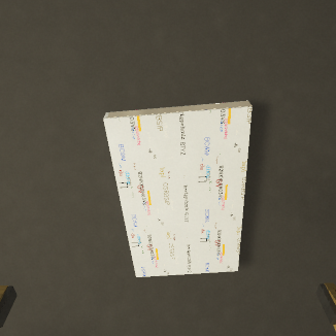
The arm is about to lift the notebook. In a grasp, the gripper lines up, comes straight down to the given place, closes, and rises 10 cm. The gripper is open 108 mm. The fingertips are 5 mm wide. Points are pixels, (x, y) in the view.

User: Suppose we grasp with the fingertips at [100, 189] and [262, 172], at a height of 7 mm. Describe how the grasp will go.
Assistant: It's held firmly, and lifts cleanly.
